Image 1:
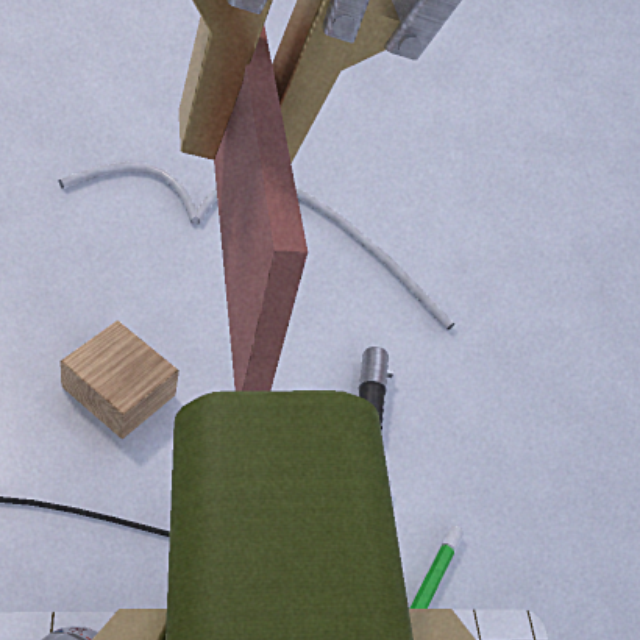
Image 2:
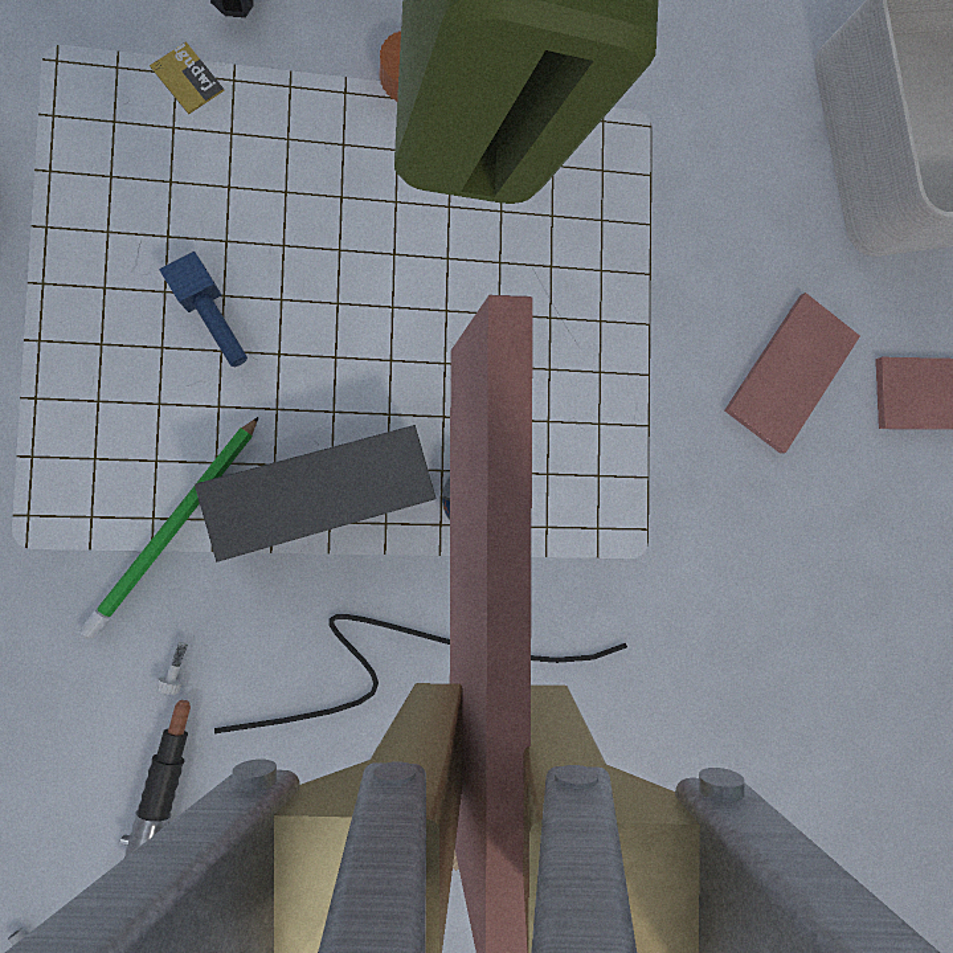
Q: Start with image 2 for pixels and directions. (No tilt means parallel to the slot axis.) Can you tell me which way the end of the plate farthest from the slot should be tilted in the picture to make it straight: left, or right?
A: Left
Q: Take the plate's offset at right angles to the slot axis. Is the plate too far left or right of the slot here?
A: left
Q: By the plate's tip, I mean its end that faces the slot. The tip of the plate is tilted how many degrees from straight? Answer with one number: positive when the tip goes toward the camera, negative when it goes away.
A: +2°
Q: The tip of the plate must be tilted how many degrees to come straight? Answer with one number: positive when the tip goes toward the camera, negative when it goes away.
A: -2°
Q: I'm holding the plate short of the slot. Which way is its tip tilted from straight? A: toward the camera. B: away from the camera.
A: A
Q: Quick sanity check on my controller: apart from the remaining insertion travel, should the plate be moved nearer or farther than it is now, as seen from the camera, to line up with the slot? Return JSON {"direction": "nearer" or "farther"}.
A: {"direction": "farther"}
